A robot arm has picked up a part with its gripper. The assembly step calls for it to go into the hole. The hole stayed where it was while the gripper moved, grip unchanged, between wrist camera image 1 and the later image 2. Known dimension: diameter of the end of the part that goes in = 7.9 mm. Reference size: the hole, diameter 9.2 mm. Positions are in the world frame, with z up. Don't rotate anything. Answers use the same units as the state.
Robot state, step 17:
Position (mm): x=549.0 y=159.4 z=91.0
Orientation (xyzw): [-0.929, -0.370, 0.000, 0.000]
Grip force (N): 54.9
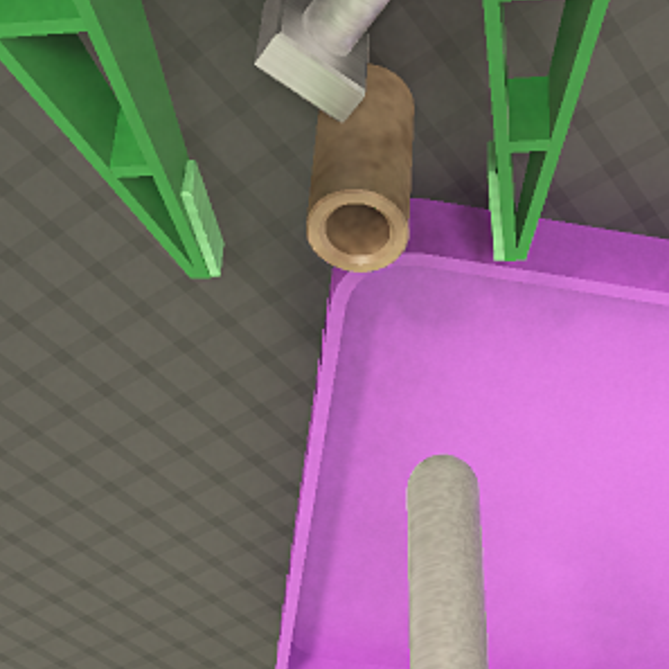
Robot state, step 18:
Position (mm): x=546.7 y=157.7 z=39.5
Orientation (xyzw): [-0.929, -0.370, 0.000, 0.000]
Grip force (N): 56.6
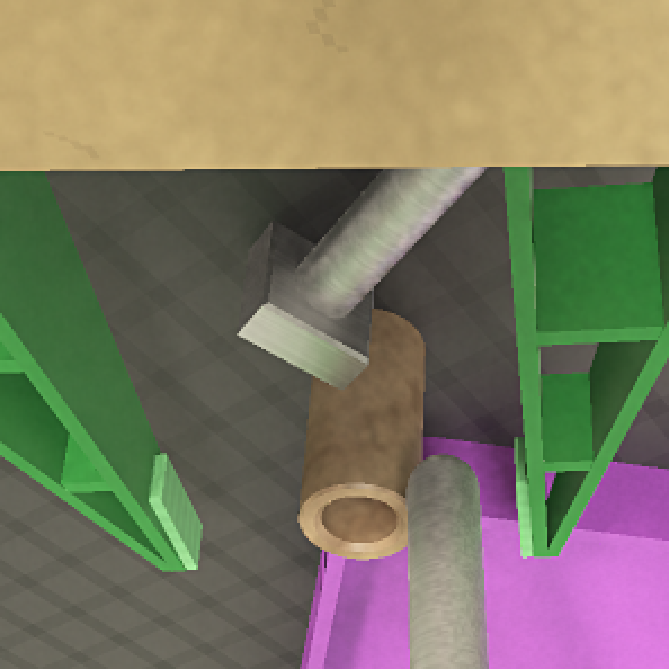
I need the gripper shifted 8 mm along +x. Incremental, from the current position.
x=8.0 y=0.0 z=0.0
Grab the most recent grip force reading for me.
56.6 N
